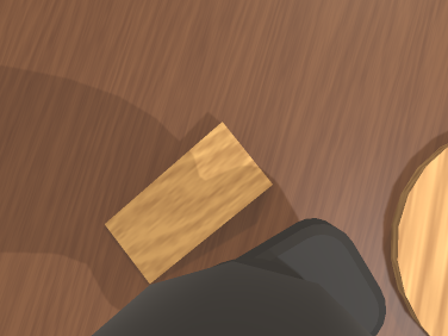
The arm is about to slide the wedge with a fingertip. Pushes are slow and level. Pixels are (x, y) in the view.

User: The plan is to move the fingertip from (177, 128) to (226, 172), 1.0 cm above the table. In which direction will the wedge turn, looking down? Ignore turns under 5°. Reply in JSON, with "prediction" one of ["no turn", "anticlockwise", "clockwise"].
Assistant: {"prediction": "clockwise"}
